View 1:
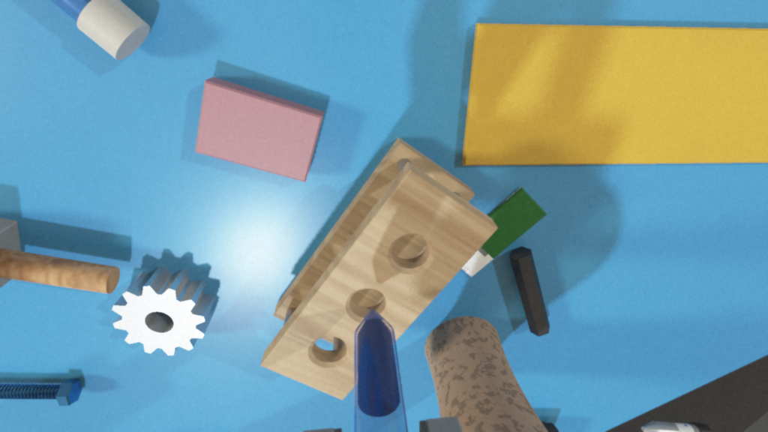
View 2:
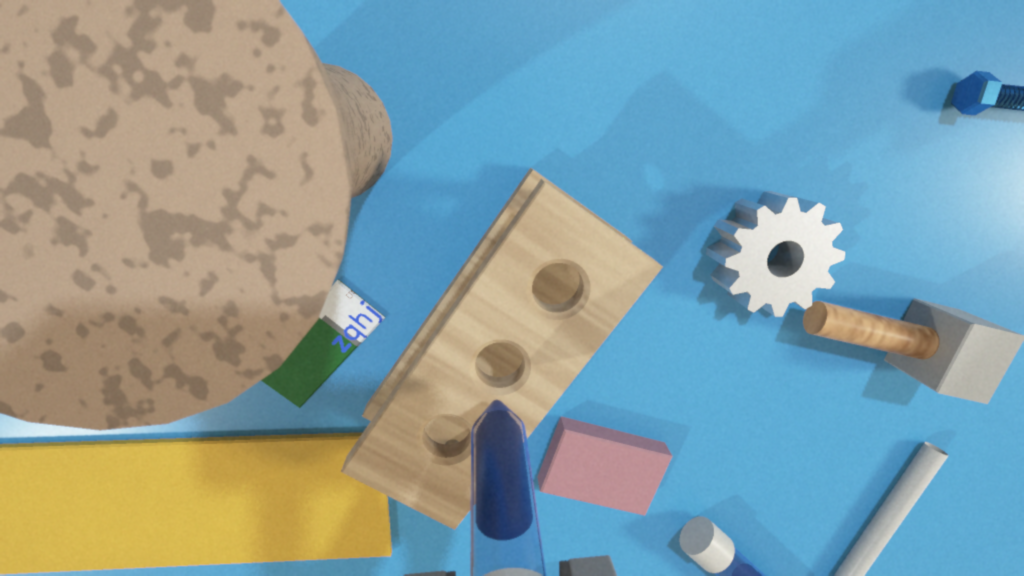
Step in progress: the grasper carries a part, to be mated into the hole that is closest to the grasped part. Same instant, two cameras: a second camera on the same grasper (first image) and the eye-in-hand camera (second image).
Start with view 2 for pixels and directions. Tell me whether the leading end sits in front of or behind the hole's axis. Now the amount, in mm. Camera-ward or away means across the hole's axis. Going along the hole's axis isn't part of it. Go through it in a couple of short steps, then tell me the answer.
View 2: leading end at (496,405), hole at (500,367)
View 1: leading end at (373,313), hole at (368,306)
Let g be the gap along the axis, d the offset away from view 2's camera, and s the offset to the right in view 2
s ≈ -1.4 mm
In view 2 it looks 7.9 mm out along the axis: 0.44 g + 0.9 d + 0.01 s = 7.9
In view 1 it looks 2.3 mm out along the axis: 0.62 g - 0.78 d + 0.02 s = 2.3
Solving: g = 9.2 mm, d = 4.3 mm
So: behind, 4.3 mm
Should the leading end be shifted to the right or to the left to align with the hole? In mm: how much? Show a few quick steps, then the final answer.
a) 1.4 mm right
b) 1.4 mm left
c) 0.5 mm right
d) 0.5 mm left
Leading end at (496,405), hole at (500,367)
Gap along the axis ≈ 9.1 mm
Pushed straight in, it lands at (495,385)
Its miss has a component of 6.2 px to the left
Scale that way ≈ 4.31 px/mm
Offset = 6.2 / 4.31 = 1.4 mm
So: a
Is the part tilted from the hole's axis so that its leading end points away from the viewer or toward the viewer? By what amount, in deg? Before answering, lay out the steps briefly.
If it were straight, the part would be seen about 30° from end-on
It's seen about 34° from end-on
Its rear end leans 34 - 30 = 4° away from the viewer, so its leading end points toward the viewer
So: toward, 4°
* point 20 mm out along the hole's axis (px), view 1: (370,352)
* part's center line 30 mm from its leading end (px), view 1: (378,392)
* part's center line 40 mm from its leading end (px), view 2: (507,557)
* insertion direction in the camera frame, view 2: [-0.07, -0.31, 0.95]
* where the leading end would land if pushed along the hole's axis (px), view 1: (371,294)
